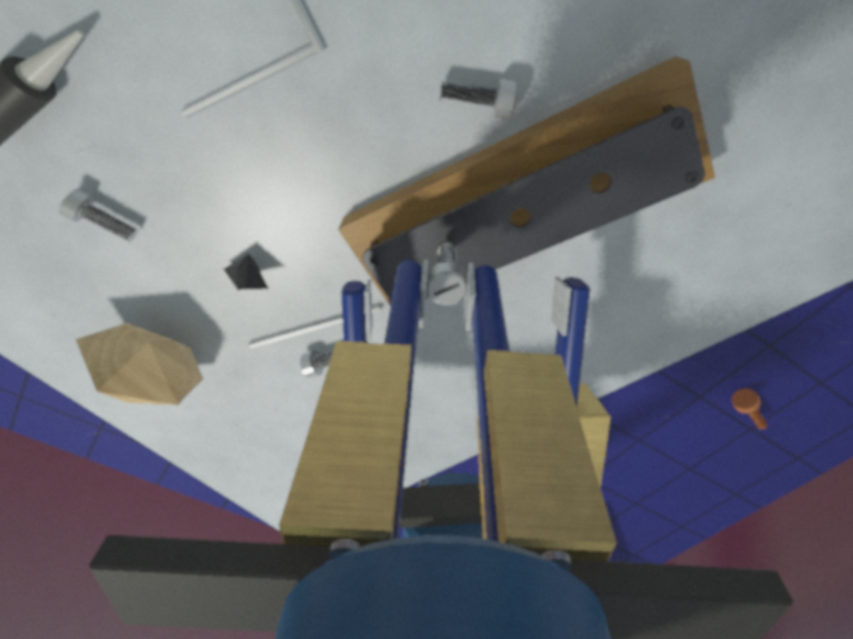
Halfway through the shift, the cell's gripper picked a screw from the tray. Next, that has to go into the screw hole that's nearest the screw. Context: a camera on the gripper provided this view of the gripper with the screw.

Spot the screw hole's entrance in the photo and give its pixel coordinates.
[447, 250]
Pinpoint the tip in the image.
[447, 250]
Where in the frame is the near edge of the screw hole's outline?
[447, 241]
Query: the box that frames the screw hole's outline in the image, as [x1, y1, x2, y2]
[437, 241, 457, 258]
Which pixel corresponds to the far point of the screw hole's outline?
[446, 258]
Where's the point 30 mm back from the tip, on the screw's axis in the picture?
[446, 288]
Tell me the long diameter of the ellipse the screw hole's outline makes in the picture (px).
20 px
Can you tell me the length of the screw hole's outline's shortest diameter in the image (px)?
18 px
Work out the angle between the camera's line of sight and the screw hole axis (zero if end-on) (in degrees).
28°
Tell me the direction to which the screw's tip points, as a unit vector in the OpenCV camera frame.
[0.02, -0.53, 0.85]
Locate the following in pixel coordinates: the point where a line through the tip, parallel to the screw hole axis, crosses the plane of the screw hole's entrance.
[447, 243]
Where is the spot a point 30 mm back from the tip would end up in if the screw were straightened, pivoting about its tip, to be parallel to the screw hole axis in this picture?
[446, 288]
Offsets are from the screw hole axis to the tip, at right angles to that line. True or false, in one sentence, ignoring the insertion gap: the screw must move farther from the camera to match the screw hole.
True, it must move farther from the camera.
